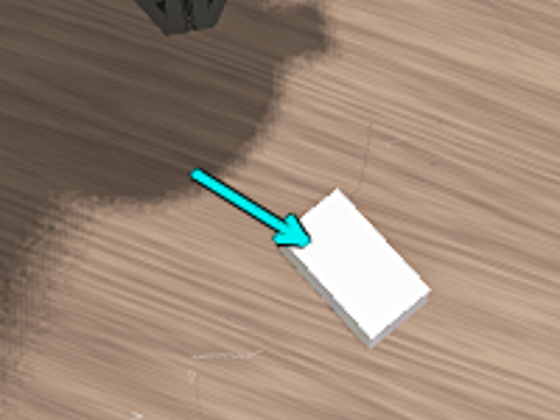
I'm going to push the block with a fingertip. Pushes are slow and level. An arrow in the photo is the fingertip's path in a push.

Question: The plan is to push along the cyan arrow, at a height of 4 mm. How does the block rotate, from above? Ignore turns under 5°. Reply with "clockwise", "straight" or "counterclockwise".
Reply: straight
